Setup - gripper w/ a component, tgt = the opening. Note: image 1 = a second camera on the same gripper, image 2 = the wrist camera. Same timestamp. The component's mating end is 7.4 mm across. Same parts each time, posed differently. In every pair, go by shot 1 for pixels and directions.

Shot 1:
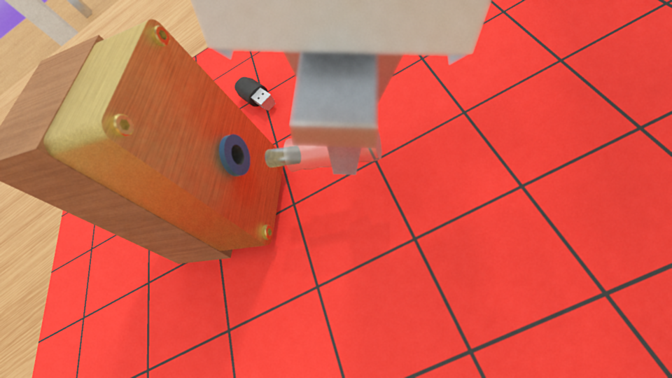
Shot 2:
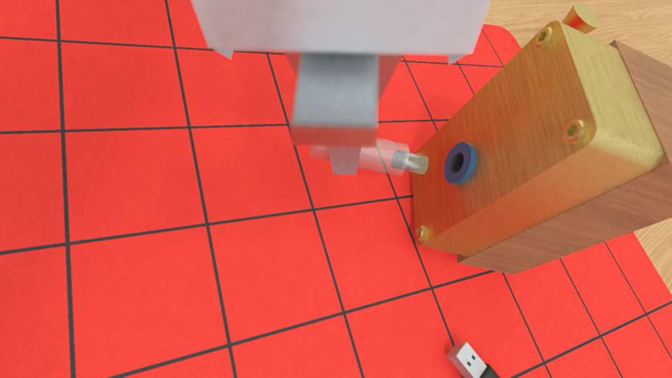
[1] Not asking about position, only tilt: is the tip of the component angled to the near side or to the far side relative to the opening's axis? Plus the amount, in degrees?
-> 4° to the near side
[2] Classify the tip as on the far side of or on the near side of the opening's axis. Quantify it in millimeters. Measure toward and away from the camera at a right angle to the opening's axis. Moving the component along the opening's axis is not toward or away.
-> 5.4 mm to the far side
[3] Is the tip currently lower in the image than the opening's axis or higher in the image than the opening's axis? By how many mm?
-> 4.4 mm lower
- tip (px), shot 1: (268, 158)
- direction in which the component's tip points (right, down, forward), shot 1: [-0.95, 0.10, 0.31]
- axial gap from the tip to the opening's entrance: 10.5 mm

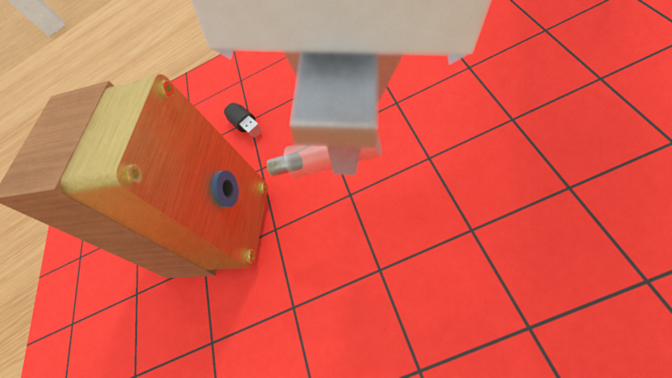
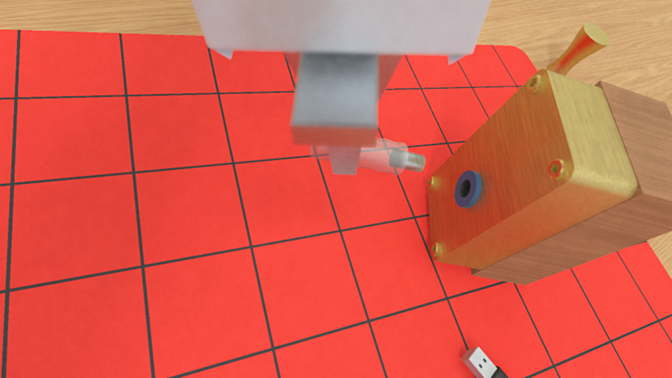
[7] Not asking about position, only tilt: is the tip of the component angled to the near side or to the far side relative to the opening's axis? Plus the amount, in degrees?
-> 0°
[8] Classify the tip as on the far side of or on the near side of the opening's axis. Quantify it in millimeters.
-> 8.2 mm to the near side
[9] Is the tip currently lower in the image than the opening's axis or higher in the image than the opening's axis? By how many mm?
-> 6.3 mm higher
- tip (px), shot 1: (271, 168)
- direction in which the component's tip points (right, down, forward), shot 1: [-0.92, 0.22, 0.34]
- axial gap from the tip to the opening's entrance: 27.7 mm

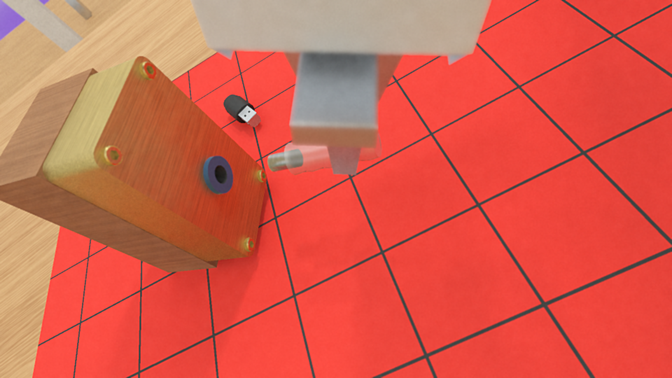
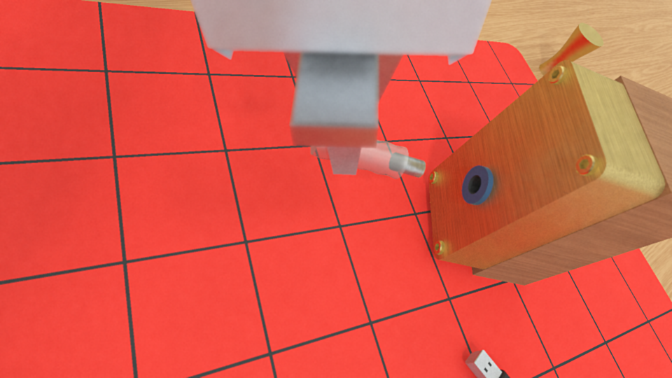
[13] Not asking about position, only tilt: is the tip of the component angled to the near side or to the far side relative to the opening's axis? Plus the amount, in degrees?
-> 0°
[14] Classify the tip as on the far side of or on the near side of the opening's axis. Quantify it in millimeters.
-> 0.0 mm
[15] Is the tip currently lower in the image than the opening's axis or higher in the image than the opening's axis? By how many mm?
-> 0.0 mm
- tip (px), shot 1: (272, 163)
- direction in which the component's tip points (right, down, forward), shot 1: [-0.91, 0.16, 0.38]
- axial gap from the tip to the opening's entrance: 26.7 mm

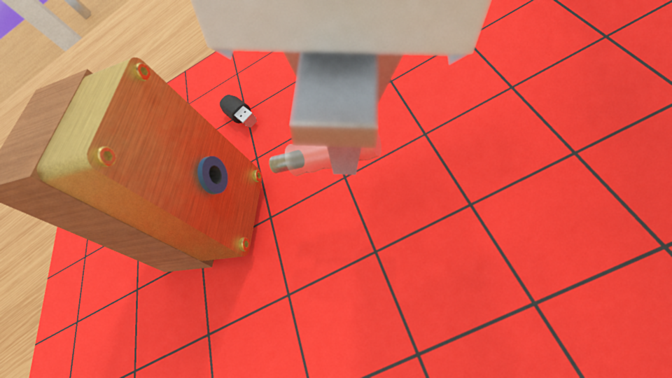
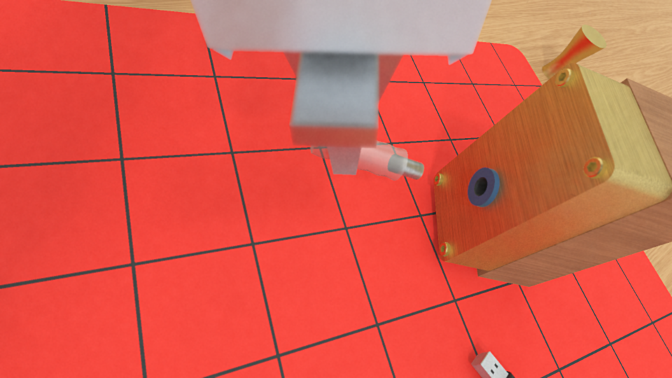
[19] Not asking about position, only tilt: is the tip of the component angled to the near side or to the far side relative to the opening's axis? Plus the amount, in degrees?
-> 2° to the far side
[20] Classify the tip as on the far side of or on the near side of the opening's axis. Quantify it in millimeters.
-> 1.3 mm to the far side
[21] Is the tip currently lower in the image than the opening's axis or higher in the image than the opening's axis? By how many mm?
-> 1.3 mm lower
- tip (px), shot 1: (274, 165)
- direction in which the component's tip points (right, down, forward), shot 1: [-0.89, 0.18, 0.42]
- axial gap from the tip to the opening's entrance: 29.5 mm
